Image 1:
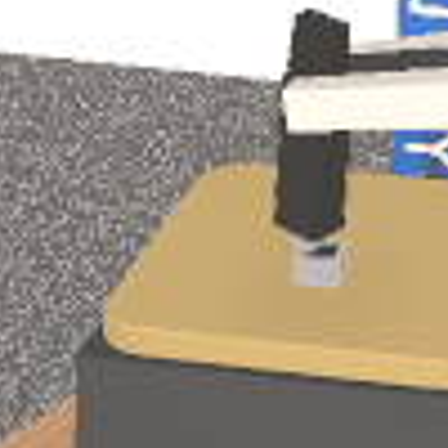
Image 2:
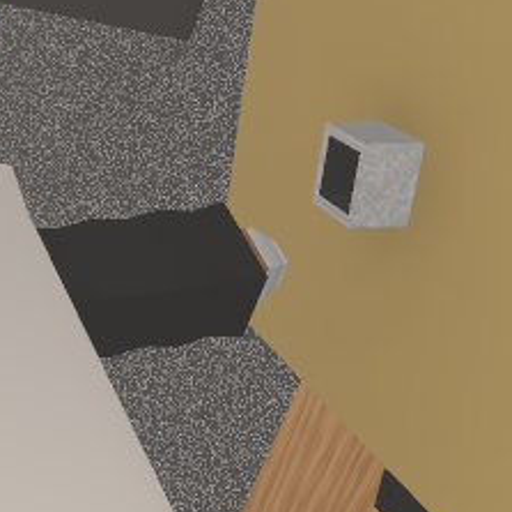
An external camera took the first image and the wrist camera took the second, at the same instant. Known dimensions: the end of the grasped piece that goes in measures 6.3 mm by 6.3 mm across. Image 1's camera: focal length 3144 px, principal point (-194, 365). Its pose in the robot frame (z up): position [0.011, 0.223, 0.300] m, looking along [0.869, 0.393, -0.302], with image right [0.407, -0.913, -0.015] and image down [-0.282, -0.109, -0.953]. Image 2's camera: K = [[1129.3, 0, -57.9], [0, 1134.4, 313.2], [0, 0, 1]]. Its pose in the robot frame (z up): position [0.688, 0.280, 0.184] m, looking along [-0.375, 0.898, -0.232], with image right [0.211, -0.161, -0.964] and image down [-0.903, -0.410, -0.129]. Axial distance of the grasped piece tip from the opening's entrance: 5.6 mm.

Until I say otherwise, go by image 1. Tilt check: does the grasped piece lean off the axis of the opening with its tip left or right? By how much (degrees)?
Left, 4°
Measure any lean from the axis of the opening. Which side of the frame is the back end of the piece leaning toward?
Right
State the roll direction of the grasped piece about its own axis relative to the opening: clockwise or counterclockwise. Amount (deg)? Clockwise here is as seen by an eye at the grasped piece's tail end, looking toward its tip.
Clockwise, 25°
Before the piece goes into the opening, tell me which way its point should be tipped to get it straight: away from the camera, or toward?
Toward
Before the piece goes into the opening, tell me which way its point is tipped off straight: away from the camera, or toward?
Away
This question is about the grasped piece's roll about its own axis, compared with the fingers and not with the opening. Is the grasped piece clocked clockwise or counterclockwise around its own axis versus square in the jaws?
Clockwise
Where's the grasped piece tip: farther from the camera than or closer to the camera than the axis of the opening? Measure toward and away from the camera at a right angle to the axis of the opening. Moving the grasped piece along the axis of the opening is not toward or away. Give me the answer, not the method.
Closer
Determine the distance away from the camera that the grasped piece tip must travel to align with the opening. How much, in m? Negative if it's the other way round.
0.0101
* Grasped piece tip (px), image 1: (307, 247)
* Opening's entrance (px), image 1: (320, 250)
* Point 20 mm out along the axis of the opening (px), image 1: (319, 167)
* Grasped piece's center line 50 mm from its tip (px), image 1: (320, 40)
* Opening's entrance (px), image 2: (338, 174)
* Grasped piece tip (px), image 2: (277, 262)
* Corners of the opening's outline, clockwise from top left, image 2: (329, 135), (359, 153), (348, 214), (319, 194)
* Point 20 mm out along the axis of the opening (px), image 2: (169, 177)
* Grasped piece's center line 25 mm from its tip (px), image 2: (73, 291)
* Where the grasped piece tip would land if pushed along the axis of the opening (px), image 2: (322, 261)
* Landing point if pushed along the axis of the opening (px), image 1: (307, 270)
